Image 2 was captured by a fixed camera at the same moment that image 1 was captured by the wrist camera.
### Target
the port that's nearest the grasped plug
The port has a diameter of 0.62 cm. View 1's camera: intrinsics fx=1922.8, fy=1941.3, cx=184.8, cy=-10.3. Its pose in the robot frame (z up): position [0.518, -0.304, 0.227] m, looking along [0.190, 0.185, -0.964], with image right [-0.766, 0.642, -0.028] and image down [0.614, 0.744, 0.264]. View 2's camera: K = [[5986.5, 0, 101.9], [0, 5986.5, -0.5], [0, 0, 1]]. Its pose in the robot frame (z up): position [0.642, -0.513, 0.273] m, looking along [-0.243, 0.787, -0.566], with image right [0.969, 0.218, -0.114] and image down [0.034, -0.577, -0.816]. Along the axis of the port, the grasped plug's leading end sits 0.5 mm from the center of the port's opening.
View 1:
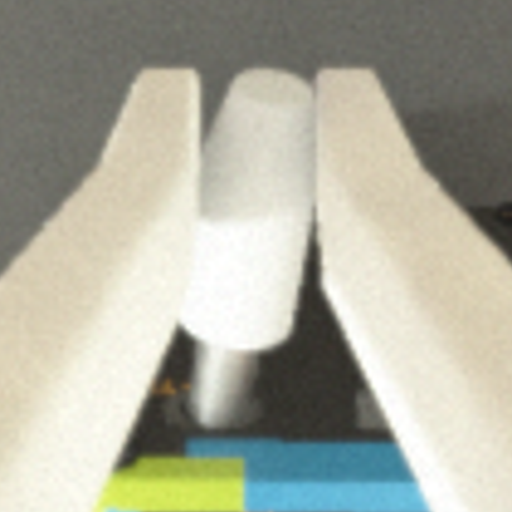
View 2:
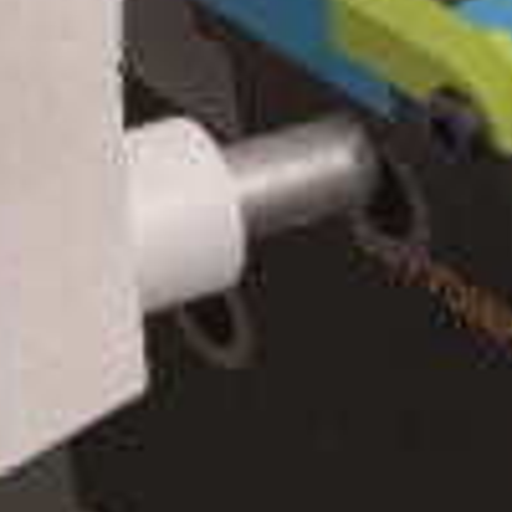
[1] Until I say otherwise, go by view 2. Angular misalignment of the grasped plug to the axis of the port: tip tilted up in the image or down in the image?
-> Down

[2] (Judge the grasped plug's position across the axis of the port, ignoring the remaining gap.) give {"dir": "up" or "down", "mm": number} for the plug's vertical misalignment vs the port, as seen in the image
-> {"dir": "up", "mm": 2.3}

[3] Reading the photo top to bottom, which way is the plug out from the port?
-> Toward the top

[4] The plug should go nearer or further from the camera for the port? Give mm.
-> Further, 1.5 mm.

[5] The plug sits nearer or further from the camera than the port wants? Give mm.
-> Nearer, 1.5 mm.
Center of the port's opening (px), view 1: [212, 408]
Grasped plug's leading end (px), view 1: [216, 417]
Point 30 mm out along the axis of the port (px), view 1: [211, 98]
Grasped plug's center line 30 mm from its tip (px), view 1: [267, 126]
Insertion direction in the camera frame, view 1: [0.01, 0.96, 0.26]
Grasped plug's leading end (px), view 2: [363, 155]
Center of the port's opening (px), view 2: [379, 192]
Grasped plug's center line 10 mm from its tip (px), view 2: [214, 199]
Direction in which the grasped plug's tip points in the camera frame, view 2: [0.87, -0.24, 0.42]
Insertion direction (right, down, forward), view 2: [0.79, -0.42, 0.45]
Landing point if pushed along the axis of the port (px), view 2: [370, 151]
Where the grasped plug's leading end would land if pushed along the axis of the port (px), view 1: [216, 422]
